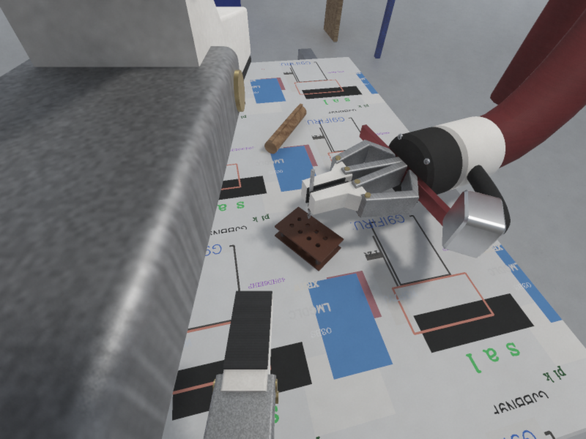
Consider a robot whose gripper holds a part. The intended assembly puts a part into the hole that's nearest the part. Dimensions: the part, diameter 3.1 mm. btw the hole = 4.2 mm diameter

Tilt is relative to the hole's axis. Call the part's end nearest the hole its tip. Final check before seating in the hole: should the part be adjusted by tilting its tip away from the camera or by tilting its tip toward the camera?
It should be adjusted by tilting its tip 2.2° toward the camera.
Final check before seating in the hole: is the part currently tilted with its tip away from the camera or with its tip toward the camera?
It is tilted with its tip 2.2° away from the camera.
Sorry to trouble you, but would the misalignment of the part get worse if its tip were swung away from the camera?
Yes
